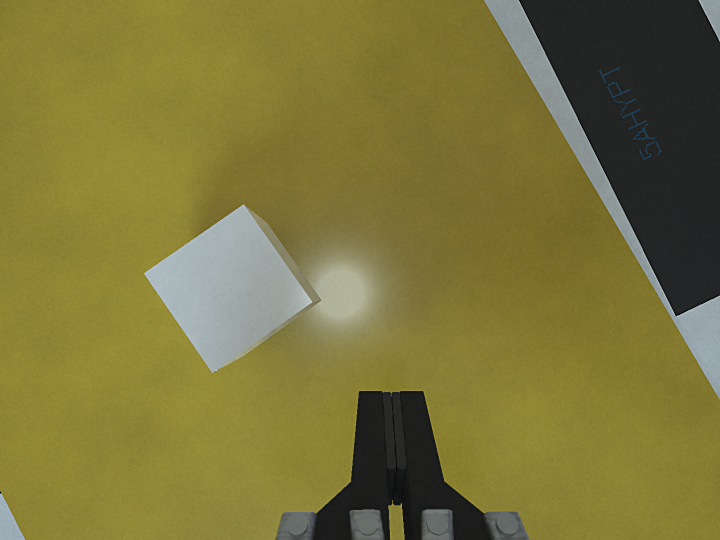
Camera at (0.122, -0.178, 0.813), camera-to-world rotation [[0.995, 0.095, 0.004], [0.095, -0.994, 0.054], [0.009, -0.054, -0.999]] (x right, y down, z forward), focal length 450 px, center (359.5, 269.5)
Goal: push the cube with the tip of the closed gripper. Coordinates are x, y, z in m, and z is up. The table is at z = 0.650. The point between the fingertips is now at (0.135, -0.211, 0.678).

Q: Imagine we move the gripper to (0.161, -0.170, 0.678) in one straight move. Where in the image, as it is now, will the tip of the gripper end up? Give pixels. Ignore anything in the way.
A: (489, 283)

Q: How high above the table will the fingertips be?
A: 0.028 m

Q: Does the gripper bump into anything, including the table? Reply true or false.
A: false

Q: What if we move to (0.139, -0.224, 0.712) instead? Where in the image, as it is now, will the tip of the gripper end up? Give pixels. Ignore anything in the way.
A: (414, 510)

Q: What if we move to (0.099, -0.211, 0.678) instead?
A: (269, 400)
